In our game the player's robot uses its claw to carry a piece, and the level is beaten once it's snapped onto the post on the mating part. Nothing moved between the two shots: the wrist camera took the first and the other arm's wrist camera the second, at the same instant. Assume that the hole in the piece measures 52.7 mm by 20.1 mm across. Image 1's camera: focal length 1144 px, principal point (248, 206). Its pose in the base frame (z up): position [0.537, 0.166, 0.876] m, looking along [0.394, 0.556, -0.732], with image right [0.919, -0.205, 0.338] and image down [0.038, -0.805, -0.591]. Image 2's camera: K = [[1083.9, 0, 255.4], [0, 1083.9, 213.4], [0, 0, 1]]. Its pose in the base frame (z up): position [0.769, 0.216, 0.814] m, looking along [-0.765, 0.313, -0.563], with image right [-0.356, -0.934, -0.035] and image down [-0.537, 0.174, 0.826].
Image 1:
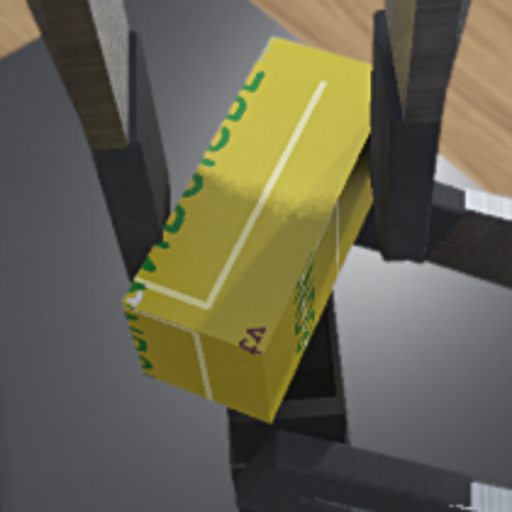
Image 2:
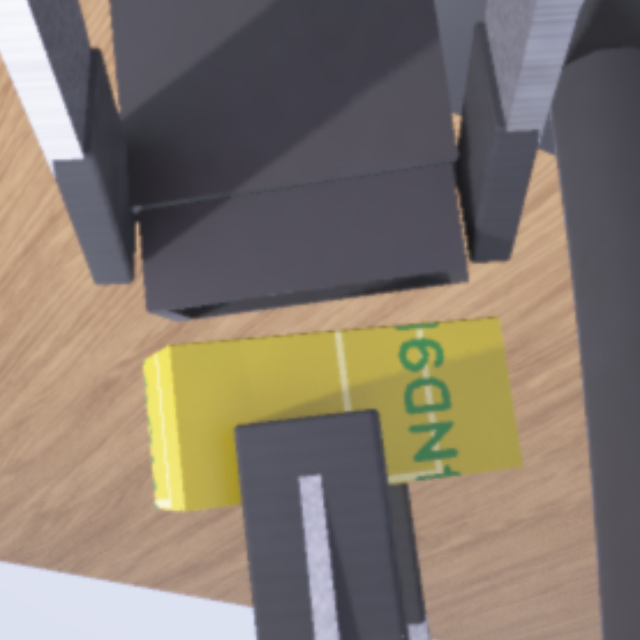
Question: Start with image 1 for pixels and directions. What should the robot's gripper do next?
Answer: Twist the piece 27° counterclockwise, as seen from its rear end. Then slide it straight on.
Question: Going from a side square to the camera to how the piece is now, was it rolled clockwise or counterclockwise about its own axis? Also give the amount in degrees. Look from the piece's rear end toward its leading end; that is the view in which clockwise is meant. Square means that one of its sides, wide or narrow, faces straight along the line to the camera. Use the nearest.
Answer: 27° clockwise
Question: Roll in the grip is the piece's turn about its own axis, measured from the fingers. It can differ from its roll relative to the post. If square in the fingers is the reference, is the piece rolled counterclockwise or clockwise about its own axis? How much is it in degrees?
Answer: 27° clockwise
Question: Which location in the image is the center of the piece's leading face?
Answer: (274, 261)
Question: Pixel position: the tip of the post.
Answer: (276, 281)
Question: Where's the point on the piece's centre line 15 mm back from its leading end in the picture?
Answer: (270, 213)
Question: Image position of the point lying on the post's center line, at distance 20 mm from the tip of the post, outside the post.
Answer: (270, 218)
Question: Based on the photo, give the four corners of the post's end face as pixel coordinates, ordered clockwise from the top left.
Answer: (215, 166), (317, 158), (345, 413), (228, 422)
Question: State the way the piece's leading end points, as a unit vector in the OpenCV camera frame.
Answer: [0.06, 0.56, 0.83]
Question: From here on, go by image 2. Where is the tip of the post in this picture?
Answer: (312, 296)
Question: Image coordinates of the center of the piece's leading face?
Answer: (318, 338)
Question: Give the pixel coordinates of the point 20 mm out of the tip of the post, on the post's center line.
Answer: (327, 418)
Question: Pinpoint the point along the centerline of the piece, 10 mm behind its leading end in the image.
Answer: (326, 399)
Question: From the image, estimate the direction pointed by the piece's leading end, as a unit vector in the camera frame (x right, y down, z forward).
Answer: [-0.11, -0.97, 0.21]
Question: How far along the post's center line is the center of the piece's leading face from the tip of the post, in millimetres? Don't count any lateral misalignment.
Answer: 6.9 mm
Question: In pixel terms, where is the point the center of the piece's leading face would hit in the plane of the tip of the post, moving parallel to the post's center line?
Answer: (313, 296)
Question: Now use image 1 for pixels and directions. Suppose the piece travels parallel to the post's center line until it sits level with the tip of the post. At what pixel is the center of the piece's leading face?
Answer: (276, 282)
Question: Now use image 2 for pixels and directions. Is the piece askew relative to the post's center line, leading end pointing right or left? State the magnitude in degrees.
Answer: 0°
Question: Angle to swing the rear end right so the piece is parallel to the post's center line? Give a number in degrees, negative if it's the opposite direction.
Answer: 0
